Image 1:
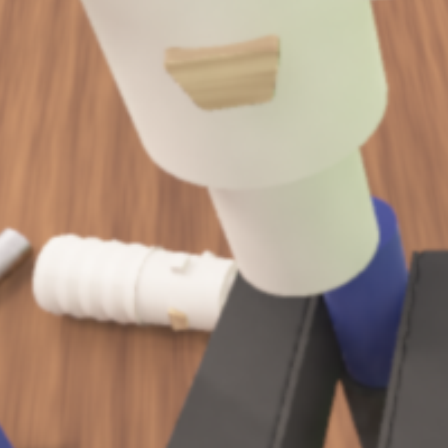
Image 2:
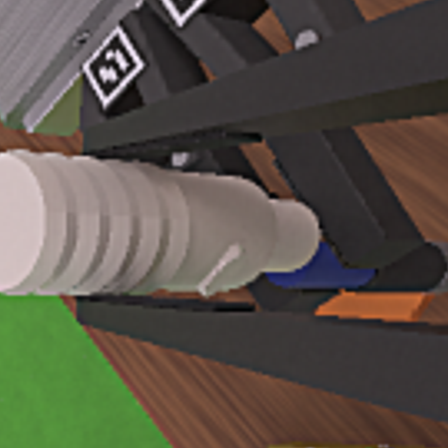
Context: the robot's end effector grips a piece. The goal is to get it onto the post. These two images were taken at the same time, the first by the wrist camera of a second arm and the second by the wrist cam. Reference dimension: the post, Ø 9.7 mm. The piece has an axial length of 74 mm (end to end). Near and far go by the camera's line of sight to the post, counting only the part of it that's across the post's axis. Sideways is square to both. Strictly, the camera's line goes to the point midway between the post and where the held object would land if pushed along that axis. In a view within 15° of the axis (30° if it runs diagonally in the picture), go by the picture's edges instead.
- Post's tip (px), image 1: (351, 226)
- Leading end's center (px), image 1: (308, 244)
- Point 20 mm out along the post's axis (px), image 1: (313, 78)
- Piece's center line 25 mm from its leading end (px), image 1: (248, 48)
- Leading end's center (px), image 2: (284, 236)
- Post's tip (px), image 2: (285, 263)
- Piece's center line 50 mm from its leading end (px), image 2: (104, 227)
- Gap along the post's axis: 1.5 mm
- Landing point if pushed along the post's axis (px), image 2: (289, 236)
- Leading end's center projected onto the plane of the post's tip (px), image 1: (311, 254)

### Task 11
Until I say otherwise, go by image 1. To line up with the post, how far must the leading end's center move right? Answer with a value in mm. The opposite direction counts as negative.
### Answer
+4.8

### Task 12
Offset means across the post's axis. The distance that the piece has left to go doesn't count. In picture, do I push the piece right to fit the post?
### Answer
Yes

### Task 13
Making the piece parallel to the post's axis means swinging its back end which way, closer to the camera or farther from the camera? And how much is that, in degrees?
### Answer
0°

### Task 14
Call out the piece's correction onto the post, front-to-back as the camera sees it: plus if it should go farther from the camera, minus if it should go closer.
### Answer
+2.6 mm

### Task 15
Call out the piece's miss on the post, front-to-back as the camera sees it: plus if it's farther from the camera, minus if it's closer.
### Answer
-2.6 mm

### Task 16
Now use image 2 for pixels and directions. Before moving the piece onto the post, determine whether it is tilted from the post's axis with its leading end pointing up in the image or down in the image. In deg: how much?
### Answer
0°
